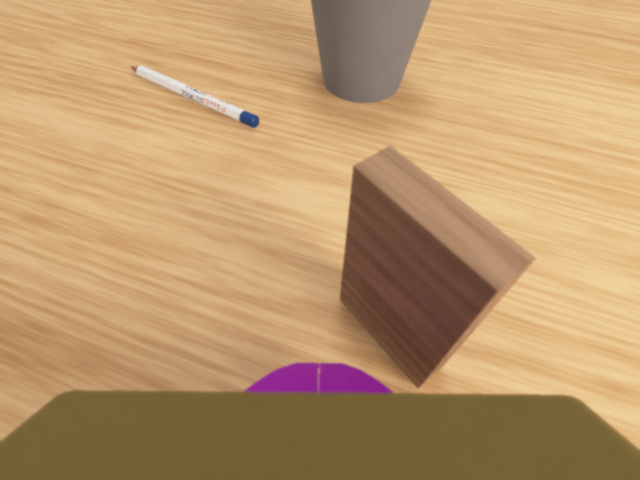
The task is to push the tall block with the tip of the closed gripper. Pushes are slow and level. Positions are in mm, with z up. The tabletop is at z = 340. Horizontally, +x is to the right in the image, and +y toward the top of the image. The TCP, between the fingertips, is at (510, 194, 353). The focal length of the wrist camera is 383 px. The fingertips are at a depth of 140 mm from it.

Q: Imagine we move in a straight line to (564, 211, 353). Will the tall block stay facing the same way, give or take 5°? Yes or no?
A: No

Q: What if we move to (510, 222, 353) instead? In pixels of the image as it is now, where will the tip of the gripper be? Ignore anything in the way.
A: (319, 306)
